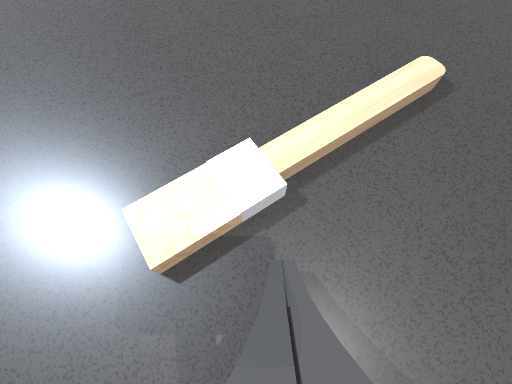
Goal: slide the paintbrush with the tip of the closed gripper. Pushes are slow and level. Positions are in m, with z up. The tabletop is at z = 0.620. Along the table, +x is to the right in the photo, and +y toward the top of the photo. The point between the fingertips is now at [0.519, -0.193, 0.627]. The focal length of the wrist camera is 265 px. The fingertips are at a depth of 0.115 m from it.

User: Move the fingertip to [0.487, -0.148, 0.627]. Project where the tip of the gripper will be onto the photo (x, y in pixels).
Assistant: [213, 176]

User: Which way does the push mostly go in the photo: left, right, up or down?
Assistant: up

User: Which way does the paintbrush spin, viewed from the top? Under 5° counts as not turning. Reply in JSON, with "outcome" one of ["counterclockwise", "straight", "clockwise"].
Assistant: {"outcome": "clockwise"}

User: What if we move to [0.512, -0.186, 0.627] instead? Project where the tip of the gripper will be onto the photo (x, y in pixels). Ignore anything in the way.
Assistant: [264, 250]
